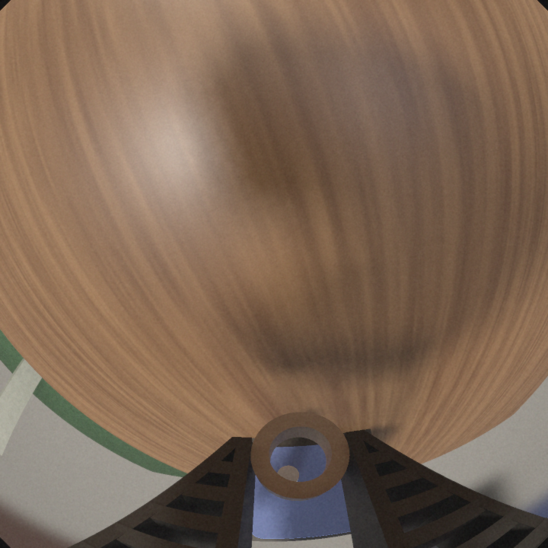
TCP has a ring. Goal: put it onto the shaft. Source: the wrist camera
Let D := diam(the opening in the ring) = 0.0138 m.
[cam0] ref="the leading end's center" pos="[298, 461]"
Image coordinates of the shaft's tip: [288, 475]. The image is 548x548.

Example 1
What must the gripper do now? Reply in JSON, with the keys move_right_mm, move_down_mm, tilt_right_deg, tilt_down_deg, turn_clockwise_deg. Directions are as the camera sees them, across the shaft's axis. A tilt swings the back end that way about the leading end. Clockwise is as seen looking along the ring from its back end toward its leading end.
{"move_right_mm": -1.6, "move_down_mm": -2.8, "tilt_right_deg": 0, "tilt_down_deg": 0, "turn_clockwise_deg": 0}
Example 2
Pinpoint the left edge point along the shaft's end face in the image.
[276, 475]
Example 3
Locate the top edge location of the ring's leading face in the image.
[296, 424]
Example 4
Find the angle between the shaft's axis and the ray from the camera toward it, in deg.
10
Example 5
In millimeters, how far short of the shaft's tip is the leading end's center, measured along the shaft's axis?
Hard to tell when looking along the axis: about 30 to 41 mm. A look from the side would help.
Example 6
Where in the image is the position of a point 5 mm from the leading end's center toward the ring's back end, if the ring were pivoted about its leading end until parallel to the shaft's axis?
[299, 456]
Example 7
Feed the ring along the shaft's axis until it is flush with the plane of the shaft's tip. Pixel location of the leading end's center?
[292, 481]
